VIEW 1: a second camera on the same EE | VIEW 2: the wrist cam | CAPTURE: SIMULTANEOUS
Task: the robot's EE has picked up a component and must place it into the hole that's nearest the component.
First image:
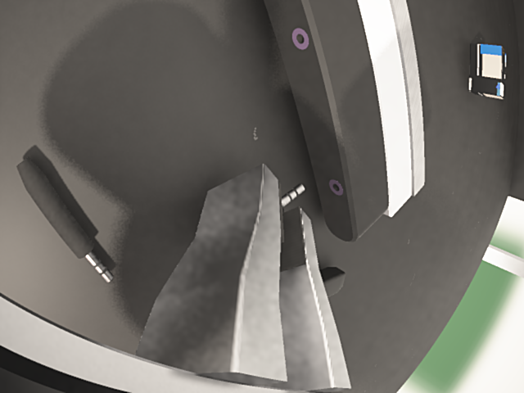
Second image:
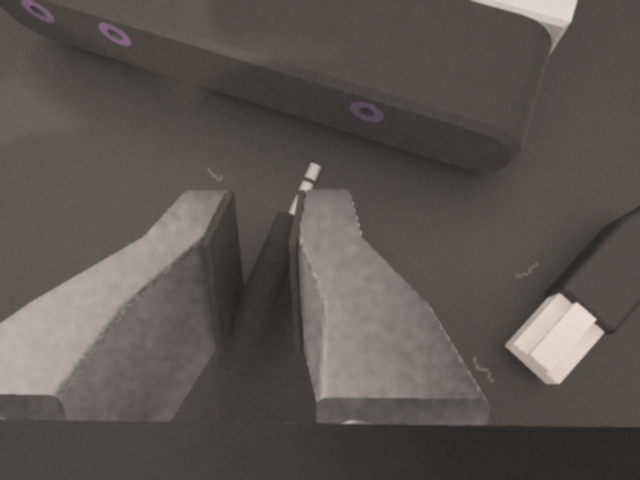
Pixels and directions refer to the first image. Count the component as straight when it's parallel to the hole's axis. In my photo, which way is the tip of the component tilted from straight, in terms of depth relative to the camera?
Away from the camera
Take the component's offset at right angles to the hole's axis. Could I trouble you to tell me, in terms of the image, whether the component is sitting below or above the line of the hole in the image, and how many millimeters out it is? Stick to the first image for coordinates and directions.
Above, 8.6 mm
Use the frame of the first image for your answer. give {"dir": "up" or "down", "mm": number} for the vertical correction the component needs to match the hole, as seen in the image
{"dir": "down", "mm": 8.6}
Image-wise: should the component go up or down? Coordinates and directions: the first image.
Down
